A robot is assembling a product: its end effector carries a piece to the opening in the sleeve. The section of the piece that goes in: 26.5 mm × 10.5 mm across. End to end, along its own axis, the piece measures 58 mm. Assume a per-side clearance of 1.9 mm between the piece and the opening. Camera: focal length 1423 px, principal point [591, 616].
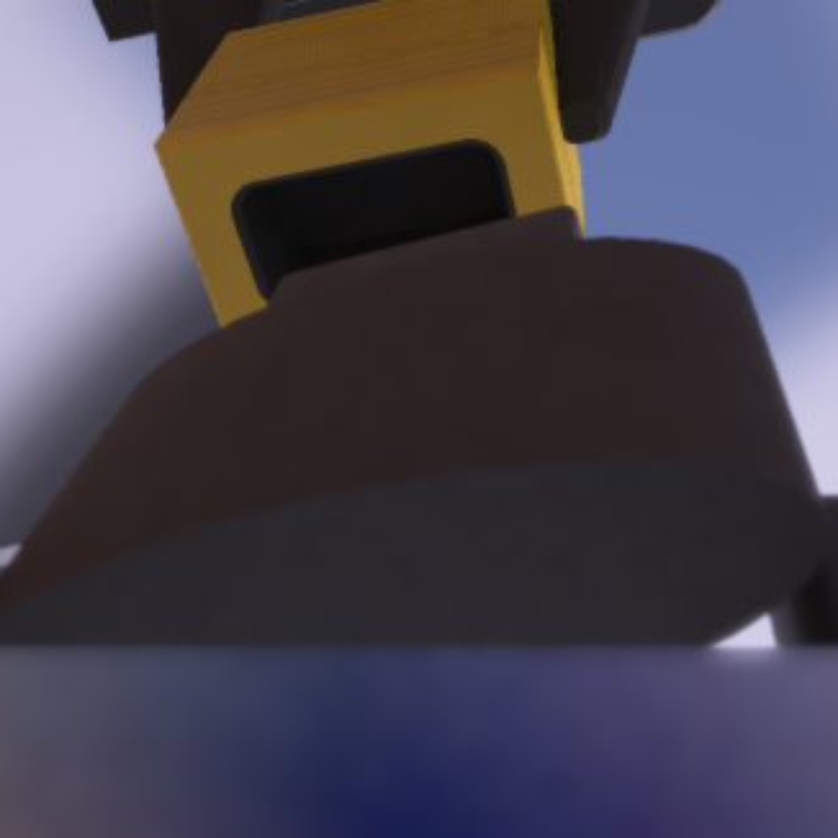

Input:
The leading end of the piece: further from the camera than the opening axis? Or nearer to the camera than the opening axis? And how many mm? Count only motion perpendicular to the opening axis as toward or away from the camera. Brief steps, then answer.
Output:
Tip at [443, 294], opening at [378, 228]
Gap along the axis ≈ 41.8 mm
Pushed straight in, it lands at [465, 137]
Its miss has a component of 109.8 px nearer to the camera
Scale that way ≈ 8.55 px/mm
Offset = 109.8 / 8.55 = 12.8 mm
So: Nearer, 12.8 mm
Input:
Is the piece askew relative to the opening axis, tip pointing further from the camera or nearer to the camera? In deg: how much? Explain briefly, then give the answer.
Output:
If it were straight, the piece would be seen about 24° from end-on
It's seen about 18° from end-on
Its tail end leans 24 - 18 = 6° nearer to the camera, so its tip points further from the camera
So: Further, 6°
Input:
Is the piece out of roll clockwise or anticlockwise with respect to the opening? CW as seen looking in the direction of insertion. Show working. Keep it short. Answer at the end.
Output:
Across its tip, its midline runs from [307, 327] to [582, 259]
Matched to the opening, that would run from [305, 320] to [583, 267]
So it's rolled about 3° anticlockwise
So: Anticlockwise
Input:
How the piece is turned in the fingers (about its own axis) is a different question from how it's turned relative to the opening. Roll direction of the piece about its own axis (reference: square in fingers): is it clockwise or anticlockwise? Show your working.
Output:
Across its tip, its midline runs from [307, 327] to [582, 259]
Square in the fingers, that would run from [299, 294] to [586, 293]
So it's rolled about 14° anticlockwise
So: Anticlockwise
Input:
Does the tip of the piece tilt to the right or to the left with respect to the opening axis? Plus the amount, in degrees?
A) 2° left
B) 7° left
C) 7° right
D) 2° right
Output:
D
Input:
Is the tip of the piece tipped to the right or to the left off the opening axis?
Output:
Right
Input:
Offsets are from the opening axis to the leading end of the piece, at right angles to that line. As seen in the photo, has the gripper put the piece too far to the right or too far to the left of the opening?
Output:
It has put it too far to the right.
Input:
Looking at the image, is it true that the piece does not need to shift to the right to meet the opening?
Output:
Yes
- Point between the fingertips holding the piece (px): [373, 546]
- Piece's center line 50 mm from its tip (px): [375, 563]
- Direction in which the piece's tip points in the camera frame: [-0.01, -0.51, 0.86]
